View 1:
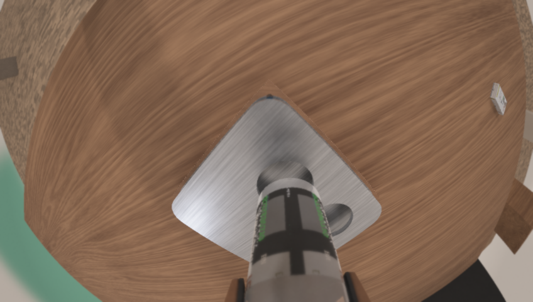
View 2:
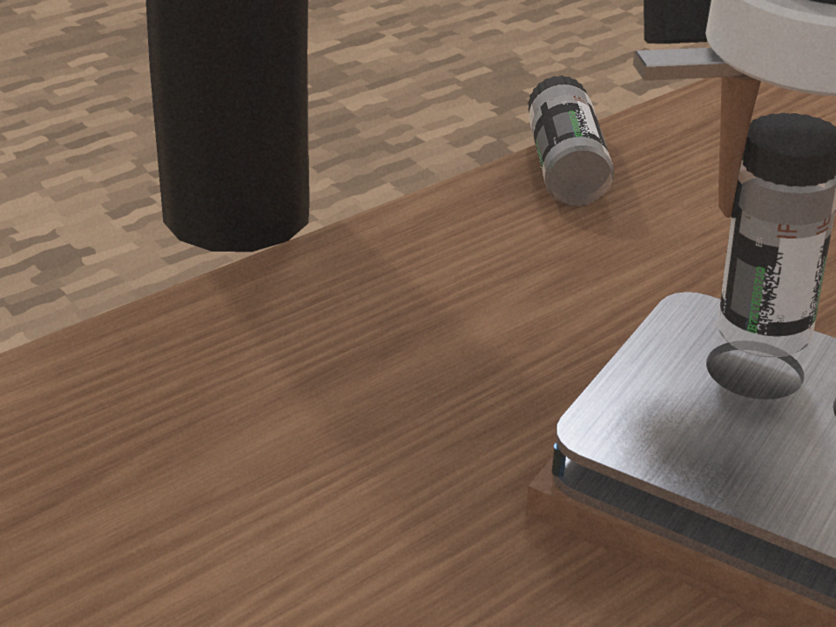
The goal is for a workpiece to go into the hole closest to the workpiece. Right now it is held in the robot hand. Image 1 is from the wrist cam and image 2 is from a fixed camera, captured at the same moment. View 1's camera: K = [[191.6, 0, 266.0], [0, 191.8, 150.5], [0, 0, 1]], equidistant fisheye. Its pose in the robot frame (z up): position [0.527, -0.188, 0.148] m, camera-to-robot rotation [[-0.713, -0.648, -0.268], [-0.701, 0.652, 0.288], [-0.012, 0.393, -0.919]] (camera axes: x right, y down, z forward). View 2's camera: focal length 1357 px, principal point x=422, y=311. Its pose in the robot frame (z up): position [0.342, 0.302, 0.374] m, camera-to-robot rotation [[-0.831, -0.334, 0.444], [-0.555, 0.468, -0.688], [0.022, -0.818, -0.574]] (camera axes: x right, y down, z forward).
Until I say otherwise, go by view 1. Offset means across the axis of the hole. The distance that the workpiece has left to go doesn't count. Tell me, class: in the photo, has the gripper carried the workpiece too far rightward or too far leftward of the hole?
It has carried it too far rightward.

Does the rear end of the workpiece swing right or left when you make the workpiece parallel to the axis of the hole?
right

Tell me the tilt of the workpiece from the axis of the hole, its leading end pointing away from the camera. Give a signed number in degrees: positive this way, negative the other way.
1

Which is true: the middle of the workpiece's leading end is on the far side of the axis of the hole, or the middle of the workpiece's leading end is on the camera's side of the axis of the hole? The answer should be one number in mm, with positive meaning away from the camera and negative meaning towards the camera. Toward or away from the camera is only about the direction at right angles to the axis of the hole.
0
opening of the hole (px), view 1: x=285, y=186
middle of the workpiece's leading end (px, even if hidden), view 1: x=289, y=202
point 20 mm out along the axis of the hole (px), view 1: x=287, y=205
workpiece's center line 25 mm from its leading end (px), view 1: x=291, y=232
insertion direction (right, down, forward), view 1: [0.01, -0.39, 0.92]
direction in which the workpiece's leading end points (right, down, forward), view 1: [0.05, -0.38, 0.93]
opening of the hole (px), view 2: x=754, y=369
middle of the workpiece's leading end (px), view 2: x=764, y=332
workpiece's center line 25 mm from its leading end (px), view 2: x=772, y=280
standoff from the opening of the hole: 18 mm
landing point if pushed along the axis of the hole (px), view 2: x=756, y=368
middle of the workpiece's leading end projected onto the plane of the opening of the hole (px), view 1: x=286, y=186

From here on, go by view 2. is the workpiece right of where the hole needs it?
yes
